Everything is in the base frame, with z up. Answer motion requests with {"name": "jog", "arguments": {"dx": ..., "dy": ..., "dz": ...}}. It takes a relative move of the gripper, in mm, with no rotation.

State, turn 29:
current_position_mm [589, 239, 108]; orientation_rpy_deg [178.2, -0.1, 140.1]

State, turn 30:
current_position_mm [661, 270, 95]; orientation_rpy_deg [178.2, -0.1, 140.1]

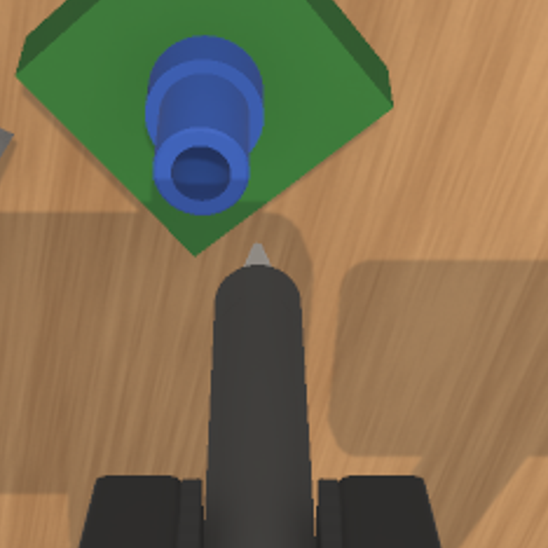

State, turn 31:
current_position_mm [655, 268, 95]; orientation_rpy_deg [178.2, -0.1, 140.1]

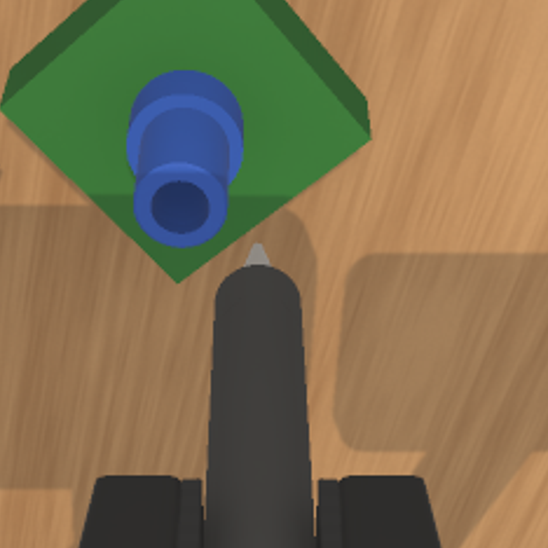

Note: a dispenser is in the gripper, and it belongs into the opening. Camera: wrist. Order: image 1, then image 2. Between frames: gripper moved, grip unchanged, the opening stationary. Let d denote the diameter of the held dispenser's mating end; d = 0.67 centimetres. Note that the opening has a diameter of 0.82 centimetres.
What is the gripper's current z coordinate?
95 mm

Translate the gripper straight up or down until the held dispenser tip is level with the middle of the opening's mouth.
{"name": "jog", "arguments": {"dx": 0, "dy": 0, "dz": -10}}

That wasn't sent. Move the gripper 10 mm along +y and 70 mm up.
{"name": "jog", "arguments": {"dx": 0, "dy": 10, "dz": 70}}
